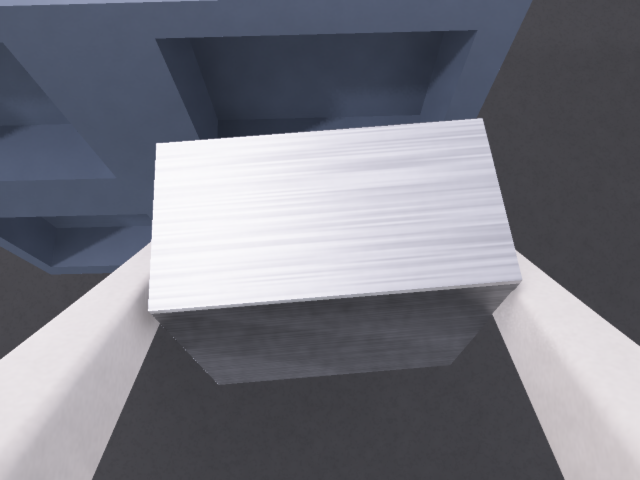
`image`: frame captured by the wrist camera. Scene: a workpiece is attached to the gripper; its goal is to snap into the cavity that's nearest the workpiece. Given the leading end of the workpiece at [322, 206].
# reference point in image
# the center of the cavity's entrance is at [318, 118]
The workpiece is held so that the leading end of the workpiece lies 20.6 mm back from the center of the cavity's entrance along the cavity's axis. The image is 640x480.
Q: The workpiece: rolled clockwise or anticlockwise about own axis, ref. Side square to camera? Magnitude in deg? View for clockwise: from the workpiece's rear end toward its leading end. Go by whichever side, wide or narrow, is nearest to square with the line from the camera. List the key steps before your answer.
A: Across its leading end, its midline runs from [193, 217] to [451, 196]
Square to the camera, that would run from [194, 218] to [451, 194]
So it's rolled about 2° clockwise
Answer: 2° clockwise

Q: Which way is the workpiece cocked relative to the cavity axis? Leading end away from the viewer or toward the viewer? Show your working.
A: If it were straight, the workpiece would be seen about 68° from end-on
It's seen about 62° from end-on
Its rear end leans 68 - 62 = 6° toward the viewer, so its leading end points away from the viewer
Answer: away

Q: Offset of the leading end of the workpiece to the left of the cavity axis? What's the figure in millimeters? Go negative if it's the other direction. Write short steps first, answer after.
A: Leading end at [322, 206], cavity at [318, 118]
Gap along the axis ≈ 20.6 mm
Pushed straight in, it lands at [320, 110]
Its miss has a component of 1.9 px to the right
Scale that way ≈ 4.96 px/mm
Offset = 1.9 / 4.96 = 0.4 mm
Answer: -0.4

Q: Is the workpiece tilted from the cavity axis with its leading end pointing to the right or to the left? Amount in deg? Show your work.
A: Leading end at [322, 206]
20 mm back along its center line: [332, 308]
If it were straight, that would be at [325, 312]
The difference has a component of 6.9 px to the right
At about 5.73 px/mm, that's 6.9 / 5.73 = 1.2 mm
Its rear end leans asin(1.2 / 20) = 3° that way, so its leading end points to the left
Answer: 3° left

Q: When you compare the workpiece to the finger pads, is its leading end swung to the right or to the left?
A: left

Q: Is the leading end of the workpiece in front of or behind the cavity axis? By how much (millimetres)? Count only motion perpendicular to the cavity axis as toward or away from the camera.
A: 2.9 mm in front

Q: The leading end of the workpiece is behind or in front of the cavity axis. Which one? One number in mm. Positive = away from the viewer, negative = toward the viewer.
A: -2.9
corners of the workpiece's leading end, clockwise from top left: [156, 141], [482, 116], [430, 249], [217, 266]
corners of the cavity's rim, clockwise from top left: [154, 38], [477, 29], [424, 170], [215, 175]
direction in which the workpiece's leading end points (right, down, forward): [-0.08, -0.90, 0.42]
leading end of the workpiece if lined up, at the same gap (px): [320, 212]
